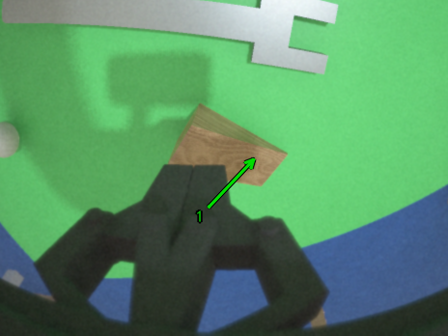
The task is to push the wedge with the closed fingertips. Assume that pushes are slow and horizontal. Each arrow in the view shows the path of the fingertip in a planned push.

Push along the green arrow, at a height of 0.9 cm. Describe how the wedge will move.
It slides, and turns counterclockwise by about 30° (seen from above).
